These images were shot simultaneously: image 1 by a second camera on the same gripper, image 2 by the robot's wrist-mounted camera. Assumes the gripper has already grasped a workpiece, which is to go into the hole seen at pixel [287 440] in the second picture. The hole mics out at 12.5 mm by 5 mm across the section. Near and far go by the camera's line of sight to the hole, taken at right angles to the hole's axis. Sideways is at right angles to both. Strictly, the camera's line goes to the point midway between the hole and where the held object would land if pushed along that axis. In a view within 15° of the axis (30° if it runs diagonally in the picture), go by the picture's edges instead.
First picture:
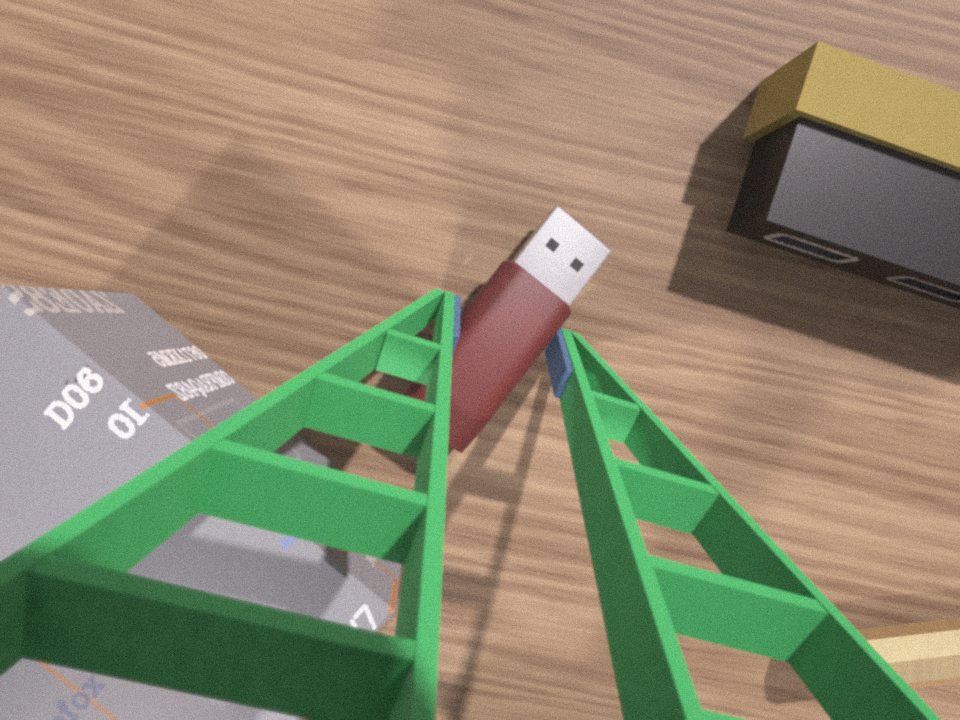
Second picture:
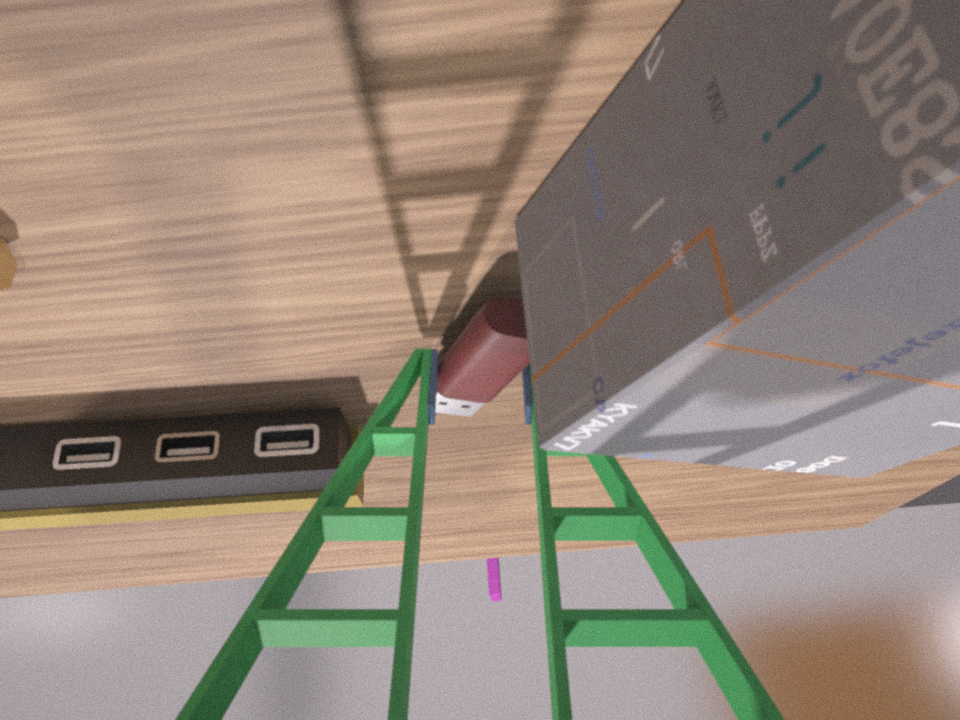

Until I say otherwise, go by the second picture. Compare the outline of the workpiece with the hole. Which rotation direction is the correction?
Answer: Counterclockwise
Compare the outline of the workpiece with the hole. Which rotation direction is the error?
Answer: Clockwise
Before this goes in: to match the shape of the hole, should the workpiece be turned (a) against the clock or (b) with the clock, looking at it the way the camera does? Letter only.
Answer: a
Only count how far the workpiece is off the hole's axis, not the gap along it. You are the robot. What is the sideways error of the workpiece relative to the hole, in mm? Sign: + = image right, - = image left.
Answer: +36.5 mm
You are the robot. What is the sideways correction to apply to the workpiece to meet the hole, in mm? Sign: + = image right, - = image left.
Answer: -36.5 mm
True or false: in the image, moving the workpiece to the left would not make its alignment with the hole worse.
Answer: True
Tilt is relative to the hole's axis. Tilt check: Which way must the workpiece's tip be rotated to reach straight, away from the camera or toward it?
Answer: The tip must be rotated 9° toward the camera.
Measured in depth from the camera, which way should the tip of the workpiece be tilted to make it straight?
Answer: Toward the camera
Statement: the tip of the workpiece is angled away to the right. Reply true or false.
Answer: false
